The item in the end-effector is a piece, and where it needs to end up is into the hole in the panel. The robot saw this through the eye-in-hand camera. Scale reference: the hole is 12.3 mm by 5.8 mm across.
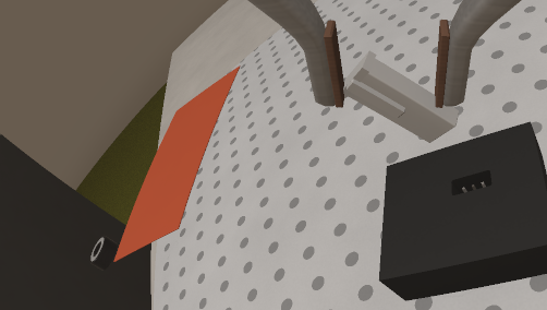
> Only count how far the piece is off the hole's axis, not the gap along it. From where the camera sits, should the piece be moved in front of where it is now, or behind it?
in front

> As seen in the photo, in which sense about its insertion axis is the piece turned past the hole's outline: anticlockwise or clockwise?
clockwise

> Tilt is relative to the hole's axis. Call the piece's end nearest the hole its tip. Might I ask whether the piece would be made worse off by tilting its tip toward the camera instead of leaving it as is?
Yes

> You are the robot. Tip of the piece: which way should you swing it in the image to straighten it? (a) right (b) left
b

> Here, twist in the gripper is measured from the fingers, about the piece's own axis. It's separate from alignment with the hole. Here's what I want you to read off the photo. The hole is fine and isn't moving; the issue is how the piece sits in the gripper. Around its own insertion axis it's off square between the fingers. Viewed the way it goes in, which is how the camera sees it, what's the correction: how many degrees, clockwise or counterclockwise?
23 degrees counterclockwise
